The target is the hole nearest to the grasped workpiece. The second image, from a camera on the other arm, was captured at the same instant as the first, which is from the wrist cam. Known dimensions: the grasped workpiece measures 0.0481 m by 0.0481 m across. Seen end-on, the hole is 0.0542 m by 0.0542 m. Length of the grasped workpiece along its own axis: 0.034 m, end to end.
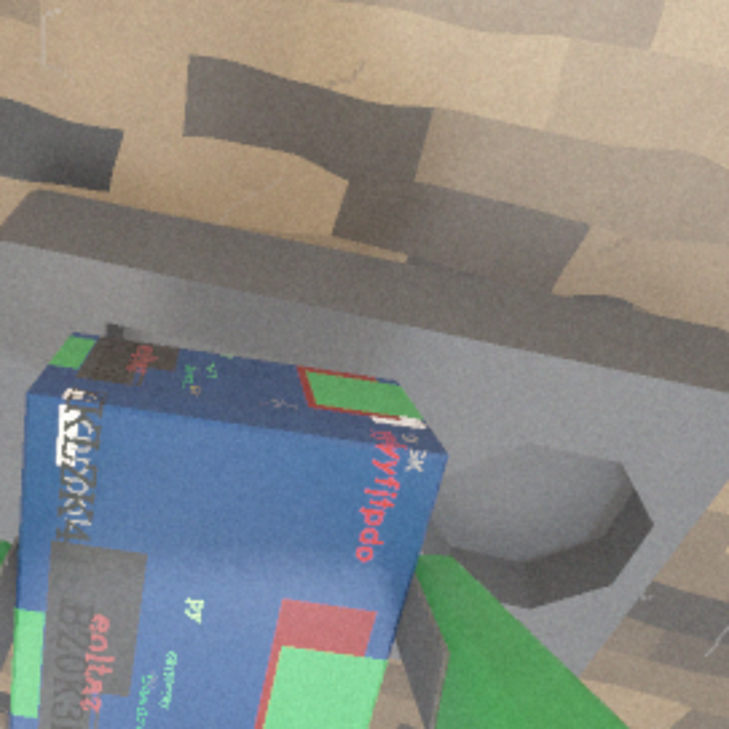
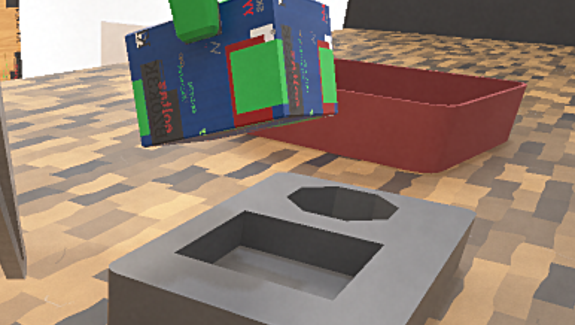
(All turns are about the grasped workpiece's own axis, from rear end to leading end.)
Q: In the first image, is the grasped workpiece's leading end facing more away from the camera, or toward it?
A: Away
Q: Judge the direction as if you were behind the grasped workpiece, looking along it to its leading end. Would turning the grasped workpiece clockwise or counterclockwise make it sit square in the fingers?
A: Counterclockwise
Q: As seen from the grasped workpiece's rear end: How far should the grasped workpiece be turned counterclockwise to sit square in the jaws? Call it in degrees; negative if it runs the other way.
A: 7
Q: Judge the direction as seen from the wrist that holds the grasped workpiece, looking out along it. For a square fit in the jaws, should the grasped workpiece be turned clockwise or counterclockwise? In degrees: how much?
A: Counterclockwise, 7°
